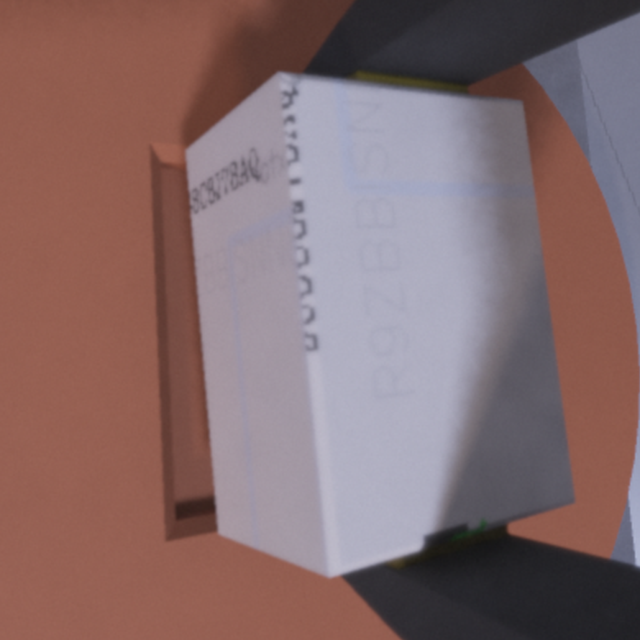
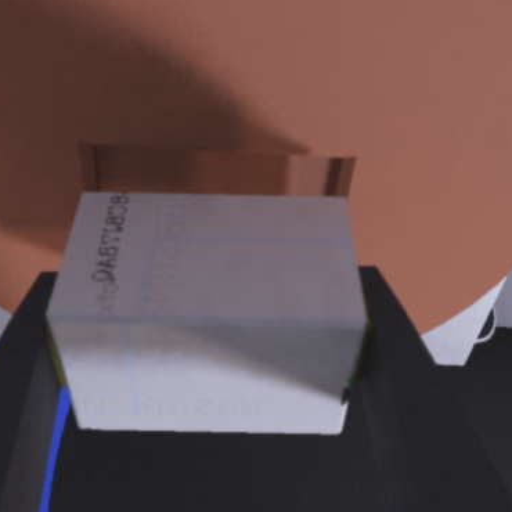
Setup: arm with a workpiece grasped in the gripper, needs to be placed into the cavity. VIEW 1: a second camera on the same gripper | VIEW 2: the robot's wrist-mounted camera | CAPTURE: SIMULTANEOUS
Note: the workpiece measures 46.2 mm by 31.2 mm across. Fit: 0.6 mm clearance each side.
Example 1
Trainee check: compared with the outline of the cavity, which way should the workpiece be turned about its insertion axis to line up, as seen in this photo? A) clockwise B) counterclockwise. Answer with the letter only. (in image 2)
A
